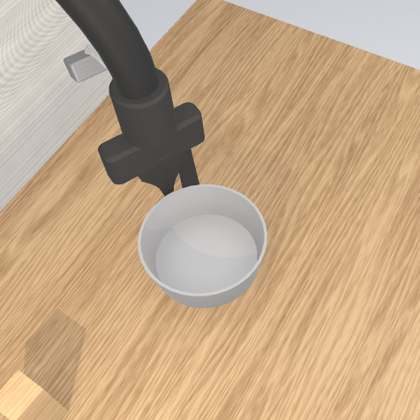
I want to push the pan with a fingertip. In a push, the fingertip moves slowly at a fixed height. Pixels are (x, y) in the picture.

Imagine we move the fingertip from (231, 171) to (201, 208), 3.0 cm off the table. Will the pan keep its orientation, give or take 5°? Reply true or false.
false
